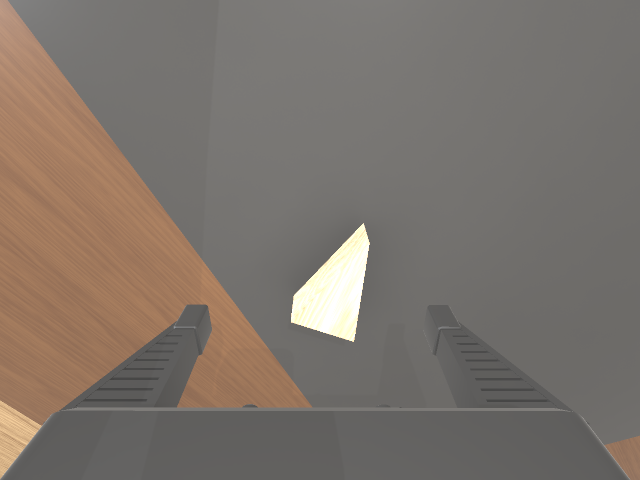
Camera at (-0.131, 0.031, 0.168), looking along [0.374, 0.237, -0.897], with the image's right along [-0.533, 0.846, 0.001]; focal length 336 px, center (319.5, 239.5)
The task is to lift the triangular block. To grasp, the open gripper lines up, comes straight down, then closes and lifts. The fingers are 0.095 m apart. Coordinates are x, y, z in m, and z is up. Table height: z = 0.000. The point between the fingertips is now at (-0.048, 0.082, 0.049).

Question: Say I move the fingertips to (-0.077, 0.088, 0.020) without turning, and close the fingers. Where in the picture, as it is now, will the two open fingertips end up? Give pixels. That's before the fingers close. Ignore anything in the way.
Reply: (262, 245) and (454, 245)

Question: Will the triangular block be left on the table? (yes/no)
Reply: no
